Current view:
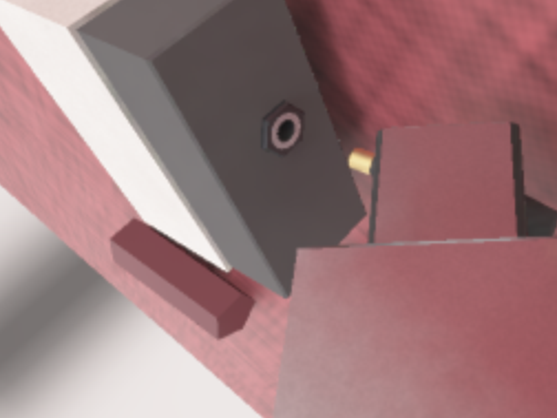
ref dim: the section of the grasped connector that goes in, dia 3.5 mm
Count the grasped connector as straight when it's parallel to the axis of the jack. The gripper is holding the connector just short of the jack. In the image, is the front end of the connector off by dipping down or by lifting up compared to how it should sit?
down
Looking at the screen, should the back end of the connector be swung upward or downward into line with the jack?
downward
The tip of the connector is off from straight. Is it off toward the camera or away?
toward
